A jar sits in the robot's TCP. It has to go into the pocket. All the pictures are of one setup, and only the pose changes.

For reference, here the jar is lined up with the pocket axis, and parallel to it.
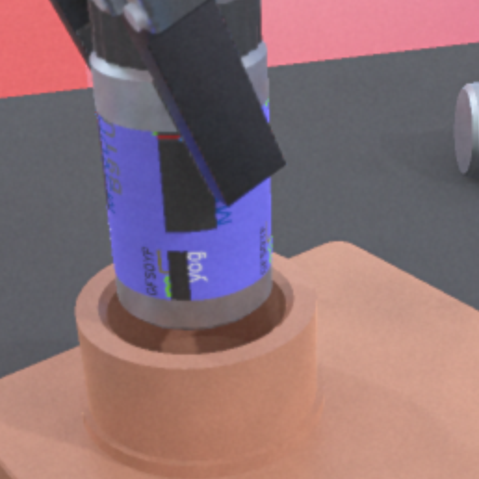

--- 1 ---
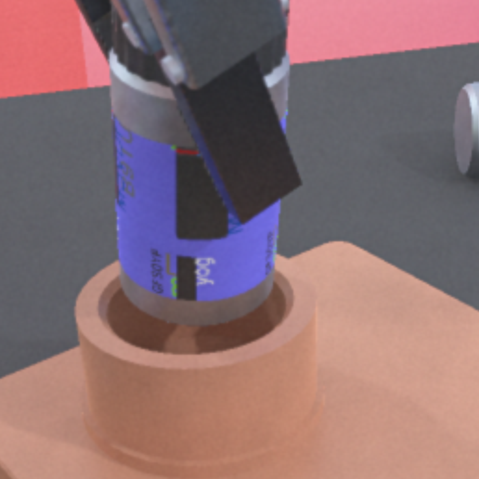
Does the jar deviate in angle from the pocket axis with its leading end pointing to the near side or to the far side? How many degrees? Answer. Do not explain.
Far side, 8 degrees

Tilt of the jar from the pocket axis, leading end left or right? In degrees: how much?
Left, 4 degrees

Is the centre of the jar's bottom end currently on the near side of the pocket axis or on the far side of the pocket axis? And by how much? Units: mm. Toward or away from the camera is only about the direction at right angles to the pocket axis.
Far side, 4 mm
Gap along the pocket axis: 3 mm

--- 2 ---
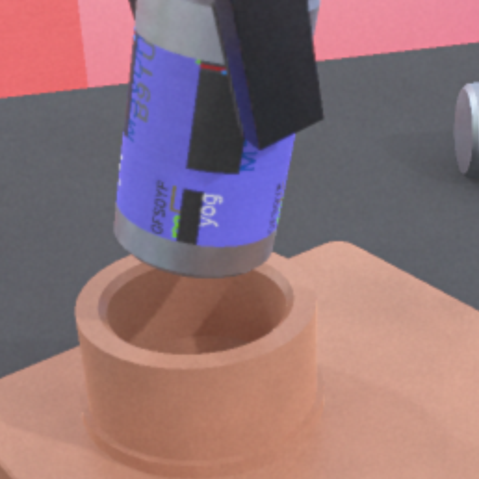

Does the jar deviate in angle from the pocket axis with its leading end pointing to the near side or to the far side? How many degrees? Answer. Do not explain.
Near side, 1 degree

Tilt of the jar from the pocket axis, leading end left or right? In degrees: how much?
Left, 11 degrees

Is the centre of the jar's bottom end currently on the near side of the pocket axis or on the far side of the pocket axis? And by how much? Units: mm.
0 mm
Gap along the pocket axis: 16 mm

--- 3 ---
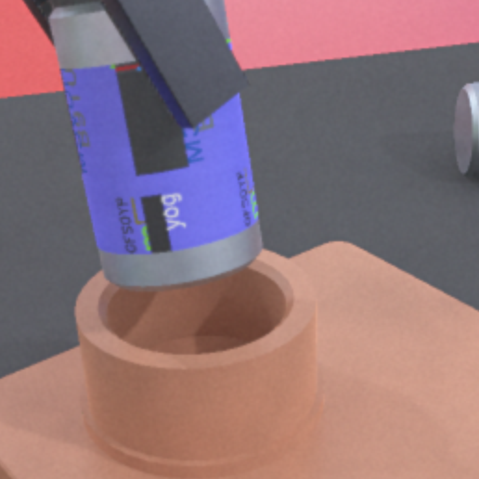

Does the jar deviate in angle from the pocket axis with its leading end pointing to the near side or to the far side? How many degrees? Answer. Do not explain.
Near side, 13 degrees

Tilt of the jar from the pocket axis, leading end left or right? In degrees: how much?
Right, 6 degrees

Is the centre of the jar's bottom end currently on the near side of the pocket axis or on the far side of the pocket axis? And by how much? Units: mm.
Near side, 6 mm
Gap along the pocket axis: 13 mm

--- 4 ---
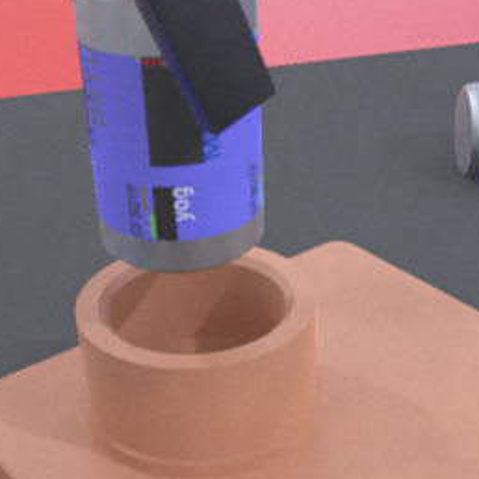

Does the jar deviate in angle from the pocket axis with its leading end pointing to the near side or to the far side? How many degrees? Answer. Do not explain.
0 degrees

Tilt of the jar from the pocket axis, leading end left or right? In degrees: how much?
0 degrees

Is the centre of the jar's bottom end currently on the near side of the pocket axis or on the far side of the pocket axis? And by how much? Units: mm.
Near side, 2 mm
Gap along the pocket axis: 19 mm

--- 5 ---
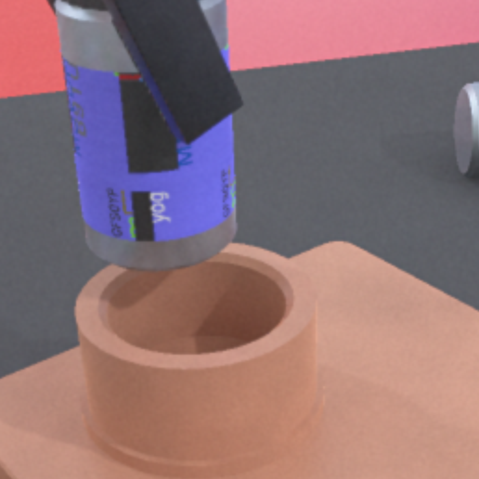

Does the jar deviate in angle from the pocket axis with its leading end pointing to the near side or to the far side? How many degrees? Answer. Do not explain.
0 degrees

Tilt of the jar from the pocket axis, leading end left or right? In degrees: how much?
0 degrees

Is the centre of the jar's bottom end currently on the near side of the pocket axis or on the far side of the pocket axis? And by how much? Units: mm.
Far side, 14 mm
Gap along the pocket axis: 10 mm

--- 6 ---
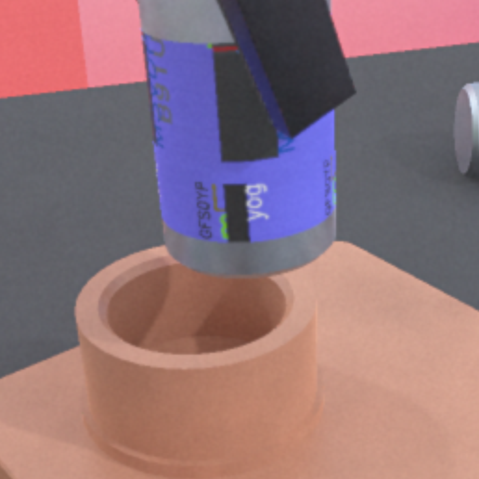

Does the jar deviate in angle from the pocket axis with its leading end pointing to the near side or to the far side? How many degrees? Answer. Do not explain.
Near side, 3 degrees

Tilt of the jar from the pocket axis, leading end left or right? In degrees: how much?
Right, 2 degrees

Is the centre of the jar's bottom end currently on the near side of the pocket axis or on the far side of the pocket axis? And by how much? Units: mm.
Near side, 15 mm
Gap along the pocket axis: 23 mm

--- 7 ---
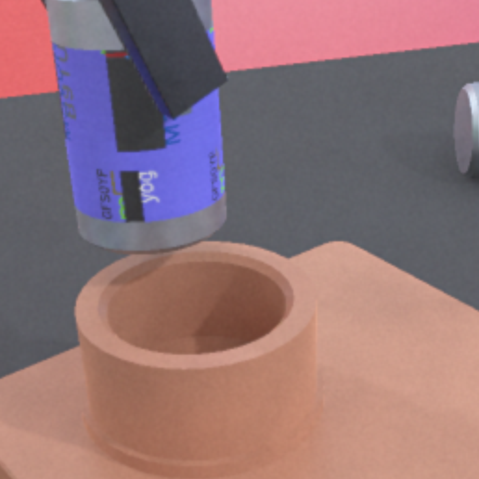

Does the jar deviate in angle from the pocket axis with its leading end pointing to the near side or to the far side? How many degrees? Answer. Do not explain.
Near side, 5 degrees

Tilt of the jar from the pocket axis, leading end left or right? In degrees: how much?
Right, 1 degree

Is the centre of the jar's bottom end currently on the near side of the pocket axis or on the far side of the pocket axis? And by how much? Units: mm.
Far side, 19 mm
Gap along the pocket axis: 11 mm
